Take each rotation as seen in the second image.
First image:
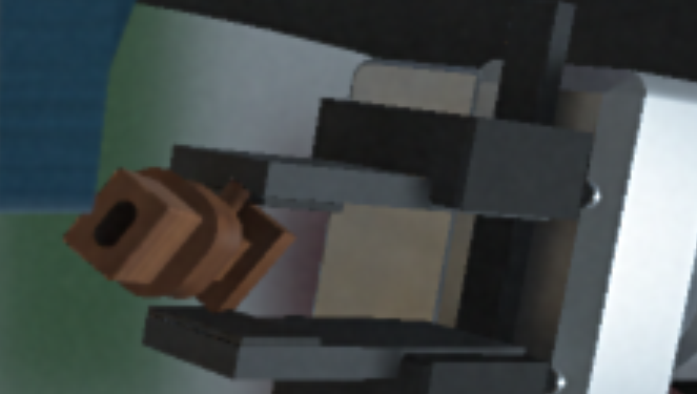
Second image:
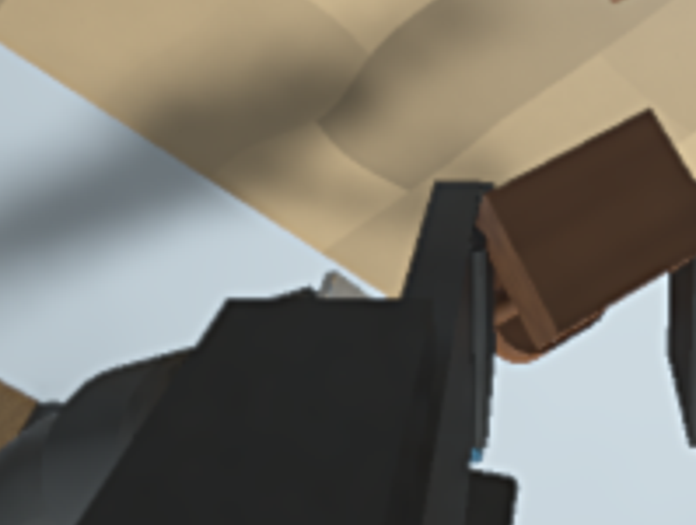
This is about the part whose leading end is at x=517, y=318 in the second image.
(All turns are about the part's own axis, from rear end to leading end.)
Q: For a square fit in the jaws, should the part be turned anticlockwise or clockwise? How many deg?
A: clockwise, 29.3°
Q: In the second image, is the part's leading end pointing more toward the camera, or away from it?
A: away
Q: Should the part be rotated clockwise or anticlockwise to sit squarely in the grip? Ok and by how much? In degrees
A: clockwise, 29.3°
